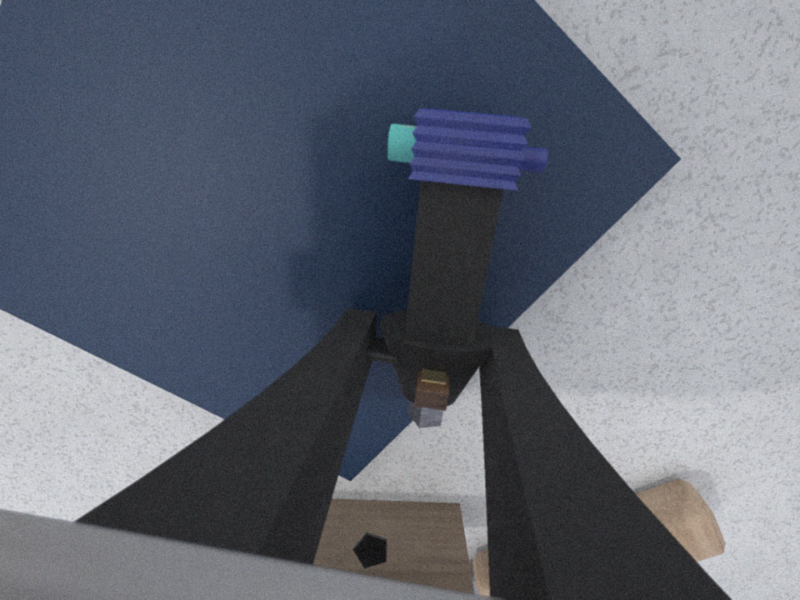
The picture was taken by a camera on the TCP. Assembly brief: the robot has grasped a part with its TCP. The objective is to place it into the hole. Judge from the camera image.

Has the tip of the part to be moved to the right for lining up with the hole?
no

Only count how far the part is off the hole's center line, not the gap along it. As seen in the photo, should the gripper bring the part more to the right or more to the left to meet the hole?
It should bring it more to the left.

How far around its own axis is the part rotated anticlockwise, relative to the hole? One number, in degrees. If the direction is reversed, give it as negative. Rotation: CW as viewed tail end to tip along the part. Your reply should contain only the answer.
-7

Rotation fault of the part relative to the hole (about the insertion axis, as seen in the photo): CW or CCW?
CW

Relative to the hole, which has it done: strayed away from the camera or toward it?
away

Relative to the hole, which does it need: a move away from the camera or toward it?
toward

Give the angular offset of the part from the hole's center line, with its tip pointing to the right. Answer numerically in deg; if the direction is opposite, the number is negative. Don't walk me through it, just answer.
0
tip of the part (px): [425, 416]
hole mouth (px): [371, 549]
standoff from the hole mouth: 47.8 mm
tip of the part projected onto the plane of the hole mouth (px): [408, 545]
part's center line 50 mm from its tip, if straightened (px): [456, 193]
